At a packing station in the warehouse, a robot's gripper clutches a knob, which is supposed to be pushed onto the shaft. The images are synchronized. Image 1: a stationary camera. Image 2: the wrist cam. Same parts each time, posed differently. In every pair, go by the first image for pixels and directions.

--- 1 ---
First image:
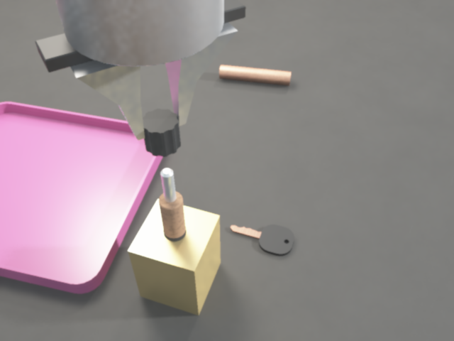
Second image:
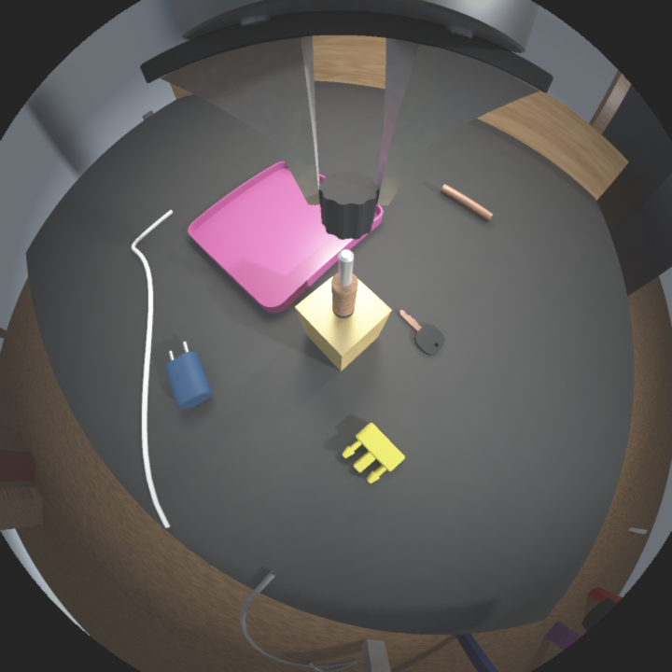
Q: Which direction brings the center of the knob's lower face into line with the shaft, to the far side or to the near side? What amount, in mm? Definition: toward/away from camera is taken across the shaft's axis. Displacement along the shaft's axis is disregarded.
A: 0 mm
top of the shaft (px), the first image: (166, 171)

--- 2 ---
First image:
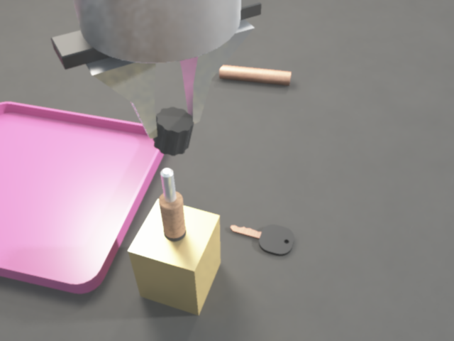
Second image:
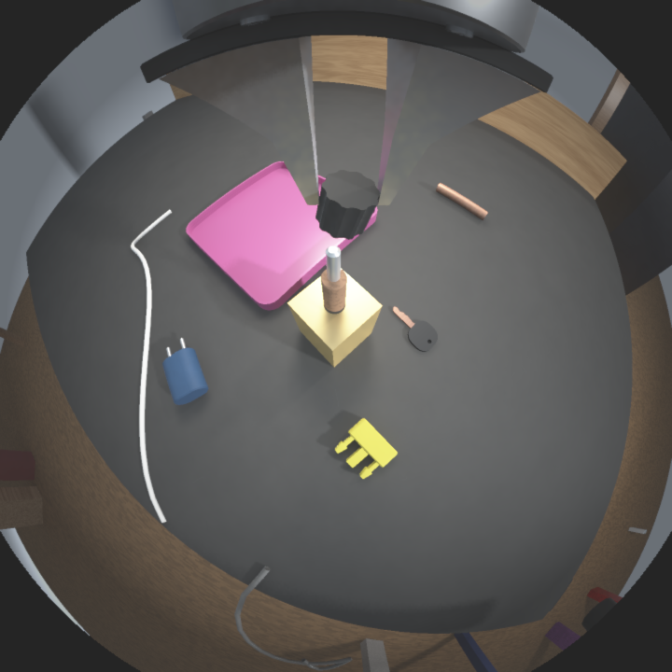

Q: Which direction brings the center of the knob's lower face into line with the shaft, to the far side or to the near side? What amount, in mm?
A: far side, 2 mm
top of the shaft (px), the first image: (166, 171)
